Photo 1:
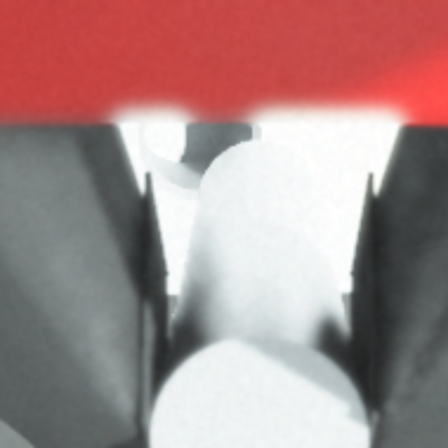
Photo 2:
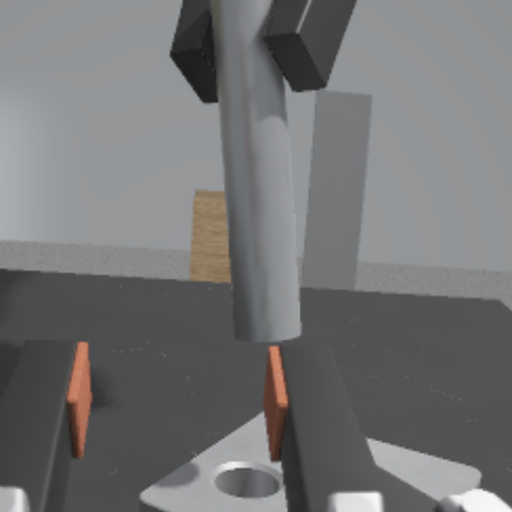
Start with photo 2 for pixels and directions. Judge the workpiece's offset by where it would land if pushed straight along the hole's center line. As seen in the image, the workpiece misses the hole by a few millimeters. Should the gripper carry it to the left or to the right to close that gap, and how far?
To the left, 2 mm
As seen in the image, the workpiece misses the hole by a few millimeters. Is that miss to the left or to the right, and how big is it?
To the right, 2 mm
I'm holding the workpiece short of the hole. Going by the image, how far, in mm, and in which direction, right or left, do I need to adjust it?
2 mm, left
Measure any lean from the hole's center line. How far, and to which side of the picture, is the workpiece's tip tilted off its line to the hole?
8° to the right
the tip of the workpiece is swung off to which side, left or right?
right
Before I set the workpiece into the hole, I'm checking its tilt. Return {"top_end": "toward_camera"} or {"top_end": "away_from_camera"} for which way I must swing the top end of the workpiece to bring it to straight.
{"top_end": "toward_camera"}
